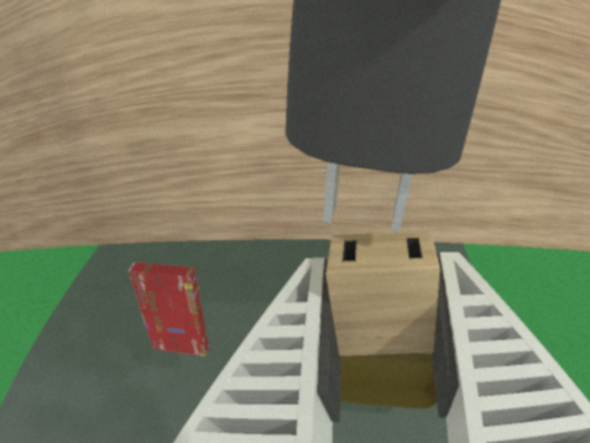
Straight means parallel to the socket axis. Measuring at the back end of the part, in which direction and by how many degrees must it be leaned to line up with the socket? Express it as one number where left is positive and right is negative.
+10.1°
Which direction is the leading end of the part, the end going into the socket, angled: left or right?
left
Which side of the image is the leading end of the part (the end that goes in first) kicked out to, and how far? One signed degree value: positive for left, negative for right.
10.1°
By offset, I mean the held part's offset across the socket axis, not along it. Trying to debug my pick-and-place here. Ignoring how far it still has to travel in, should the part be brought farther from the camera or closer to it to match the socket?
Closer
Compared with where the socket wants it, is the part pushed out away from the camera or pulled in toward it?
Pushed out
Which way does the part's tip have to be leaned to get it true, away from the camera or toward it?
Toward
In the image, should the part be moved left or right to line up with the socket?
Right
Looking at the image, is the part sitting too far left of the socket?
Yes
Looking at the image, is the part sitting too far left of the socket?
Yes
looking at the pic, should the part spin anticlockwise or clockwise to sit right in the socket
anticlockwise
